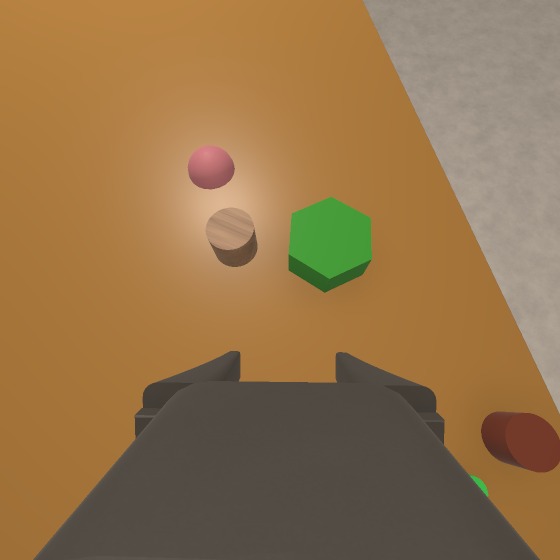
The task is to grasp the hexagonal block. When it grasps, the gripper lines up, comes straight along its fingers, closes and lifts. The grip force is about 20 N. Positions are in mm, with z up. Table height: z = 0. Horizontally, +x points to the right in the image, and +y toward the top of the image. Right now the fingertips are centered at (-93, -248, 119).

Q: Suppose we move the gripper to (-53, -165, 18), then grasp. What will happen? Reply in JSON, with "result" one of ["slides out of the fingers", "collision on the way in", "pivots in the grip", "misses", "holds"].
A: {"result": "slides out of the fingers"}

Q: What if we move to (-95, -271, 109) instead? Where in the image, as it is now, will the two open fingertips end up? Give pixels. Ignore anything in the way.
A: (238, 410) and (333, 411)

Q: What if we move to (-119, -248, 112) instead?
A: (197, 366) and (288, 367)

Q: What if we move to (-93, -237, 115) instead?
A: (242, 346) and (333, 347)

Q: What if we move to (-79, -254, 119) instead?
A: (265, 377) and (362, 378)

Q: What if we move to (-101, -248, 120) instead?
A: (226, 364) and (321, 365)

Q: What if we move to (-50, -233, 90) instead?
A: (313, 346) and (394, 347)

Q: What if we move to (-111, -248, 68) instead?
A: (225, 372) and (299, 373)

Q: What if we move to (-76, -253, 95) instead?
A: (274, 377) and (359, 378)
